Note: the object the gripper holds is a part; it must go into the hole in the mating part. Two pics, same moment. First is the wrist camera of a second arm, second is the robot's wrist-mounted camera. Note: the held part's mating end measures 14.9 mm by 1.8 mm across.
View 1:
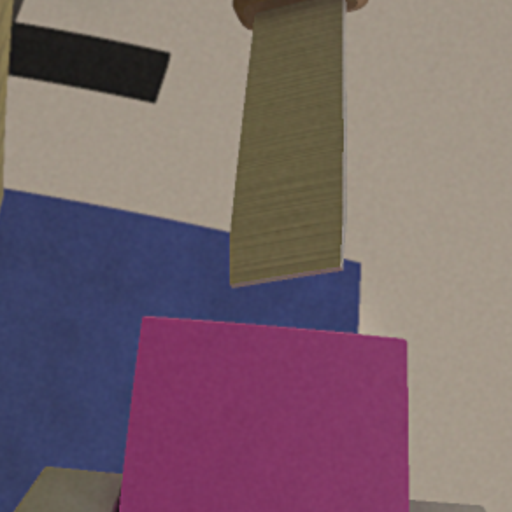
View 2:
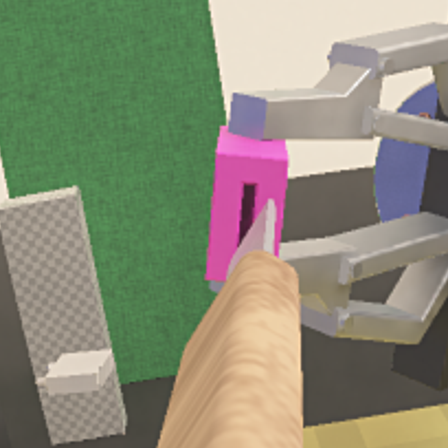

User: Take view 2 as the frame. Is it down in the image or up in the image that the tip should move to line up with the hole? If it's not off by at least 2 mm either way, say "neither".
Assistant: neither
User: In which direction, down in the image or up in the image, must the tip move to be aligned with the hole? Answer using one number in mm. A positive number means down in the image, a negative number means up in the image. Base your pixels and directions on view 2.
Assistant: +1.0
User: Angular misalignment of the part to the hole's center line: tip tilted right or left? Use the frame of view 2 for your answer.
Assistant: right
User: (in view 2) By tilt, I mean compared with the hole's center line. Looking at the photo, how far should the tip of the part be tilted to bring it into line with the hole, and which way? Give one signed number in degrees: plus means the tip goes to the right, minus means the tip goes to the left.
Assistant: -2°
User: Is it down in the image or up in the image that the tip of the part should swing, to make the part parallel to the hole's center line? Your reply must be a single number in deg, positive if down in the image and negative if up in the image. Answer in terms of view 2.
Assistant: 0
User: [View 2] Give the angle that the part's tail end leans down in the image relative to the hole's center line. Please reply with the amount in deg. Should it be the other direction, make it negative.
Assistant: 0
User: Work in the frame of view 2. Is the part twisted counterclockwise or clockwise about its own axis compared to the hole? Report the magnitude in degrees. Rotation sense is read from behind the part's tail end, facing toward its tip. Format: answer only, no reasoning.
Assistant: 26° clockwise
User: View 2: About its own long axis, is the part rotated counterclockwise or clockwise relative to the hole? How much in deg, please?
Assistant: 26° clockwise
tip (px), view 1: (284,277)
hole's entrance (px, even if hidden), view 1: (270,355)
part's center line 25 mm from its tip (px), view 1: (292,129)
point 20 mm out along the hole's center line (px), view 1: (278,214)
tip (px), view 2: (253,227)
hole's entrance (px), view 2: (246,220)
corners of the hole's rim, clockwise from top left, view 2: (243,184), (256,185), (249,256), (236,255)
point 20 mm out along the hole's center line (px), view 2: (246,245)
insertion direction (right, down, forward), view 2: [0.00, -0.43, 0.90]
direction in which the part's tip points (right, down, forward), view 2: [0.04, -0.42, 0.90]
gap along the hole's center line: 9.9 mm
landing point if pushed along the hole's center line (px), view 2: (253,216)
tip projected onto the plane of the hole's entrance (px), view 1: (280,350)
